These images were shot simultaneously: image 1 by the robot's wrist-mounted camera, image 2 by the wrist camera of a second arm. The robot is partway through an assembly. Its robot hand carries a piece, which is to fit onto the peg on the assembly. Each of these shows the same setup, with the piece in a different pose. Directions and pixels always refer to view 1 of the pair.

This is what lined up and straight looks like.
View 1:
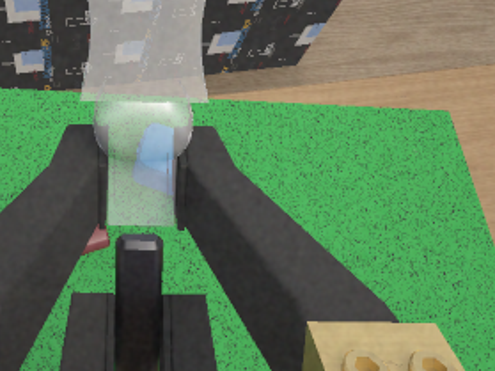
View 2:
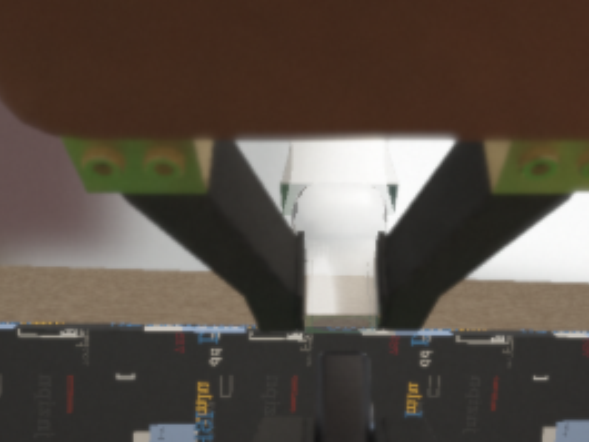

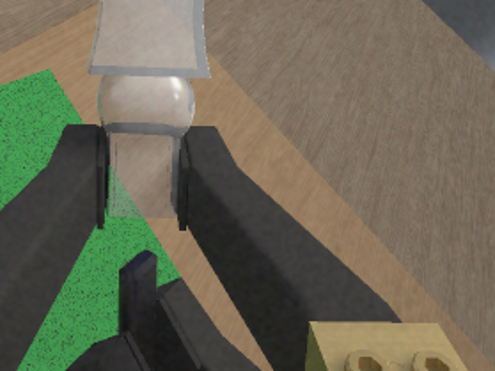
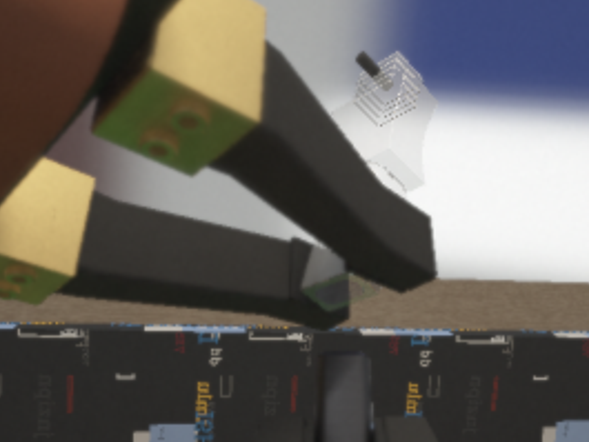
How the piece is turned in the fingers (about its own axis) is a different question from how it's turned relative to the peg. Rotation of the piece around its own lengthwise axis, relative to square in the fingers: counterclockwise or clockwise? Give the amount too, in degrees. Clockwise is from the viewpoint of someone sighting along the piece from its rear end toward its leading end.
counterclockwise, 6°
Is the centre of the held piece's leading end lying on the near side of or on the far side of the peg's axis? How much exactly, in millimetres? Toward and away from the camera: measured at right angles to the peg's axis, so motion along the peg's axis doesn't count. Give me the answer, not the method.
0 mm
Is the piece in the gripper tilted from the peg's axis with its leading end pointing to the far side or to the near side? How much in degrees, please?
near side, 15°

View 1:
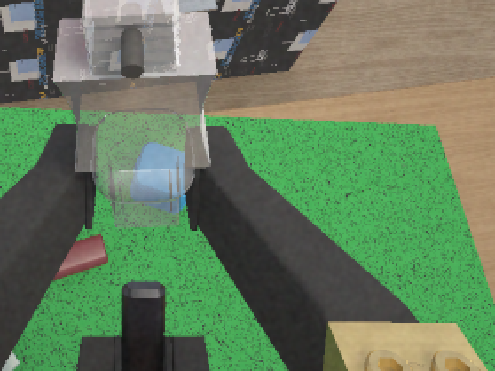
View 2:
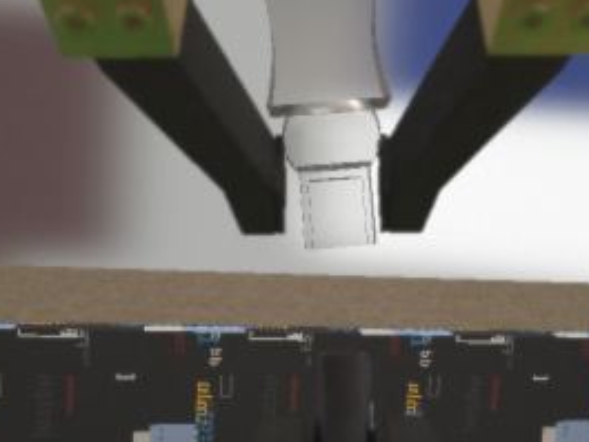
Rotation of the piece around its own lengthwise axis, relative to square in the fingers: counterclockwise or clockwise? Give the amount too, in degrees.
counterclockwise, 1°
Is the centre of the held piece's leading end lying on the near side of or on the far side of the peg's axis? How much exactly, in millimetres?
near side, 2 mm
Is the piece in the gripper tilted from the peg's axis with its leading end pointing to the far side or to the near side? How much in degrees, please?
far side, 30°

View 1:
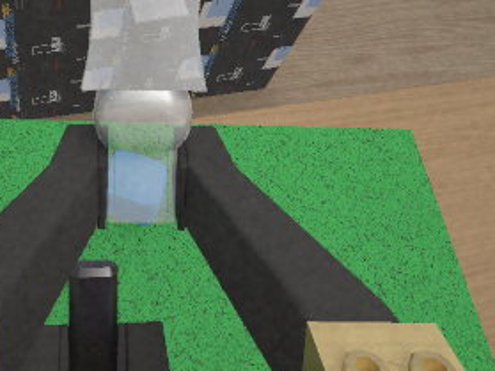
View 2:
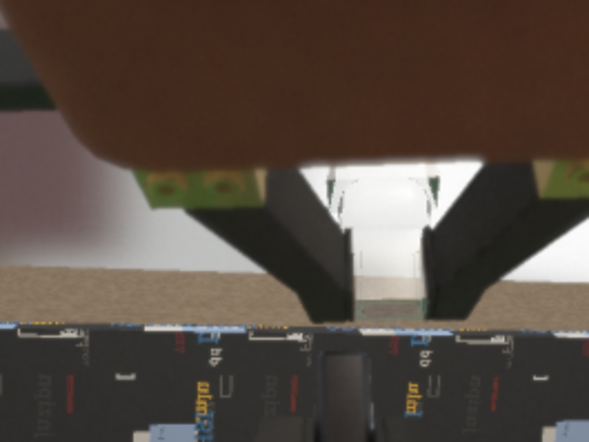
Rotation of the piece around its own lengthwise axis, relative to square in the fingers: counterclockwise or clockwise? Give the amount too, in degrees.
0°
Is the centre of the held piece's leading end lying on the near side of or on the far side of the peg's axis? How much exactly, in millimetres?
far side, 3 mm
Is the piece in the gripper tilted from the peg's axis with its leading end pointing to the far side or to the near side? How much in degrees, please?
near side, 3°
